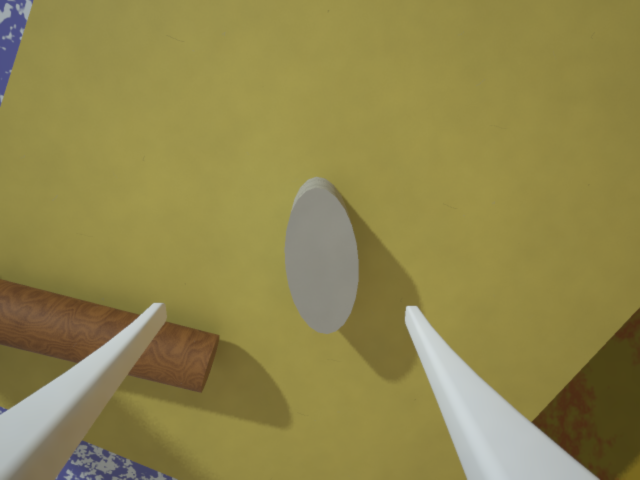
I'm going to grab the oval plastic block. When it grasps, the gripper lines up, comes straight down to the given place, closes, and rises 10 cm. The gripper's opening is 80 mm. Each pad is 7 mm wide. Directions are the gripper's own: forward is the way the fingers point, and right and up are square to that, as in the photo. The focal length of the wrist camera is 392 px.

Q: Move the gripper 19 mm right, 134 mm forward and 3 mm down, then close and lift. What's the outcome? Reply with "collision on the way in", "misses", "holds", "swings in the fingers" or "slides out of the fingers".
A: holds

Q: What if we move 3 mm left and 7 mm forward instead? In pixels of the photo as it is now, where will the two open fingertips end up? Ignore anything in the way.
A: (166, 301) and (393, 303)

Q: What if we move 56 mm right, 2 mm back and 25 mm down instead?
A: (331, 379) and (559, 382)

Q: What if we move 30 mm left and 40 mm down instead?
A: (95, 407) and (313, 409)

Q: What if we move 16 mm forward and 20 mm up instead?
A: (176, 237) and (400, 240)

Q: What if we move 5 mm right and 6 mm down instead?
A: (182, 327) and (417, 330)

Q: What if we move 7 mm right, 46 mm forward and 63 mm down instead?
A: (227, 377) and (388, 379)

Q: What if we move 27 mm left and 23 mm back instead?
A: (39, 349) and (326, 352)

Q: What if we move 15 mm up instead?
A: (161, 269) and (409, 272)
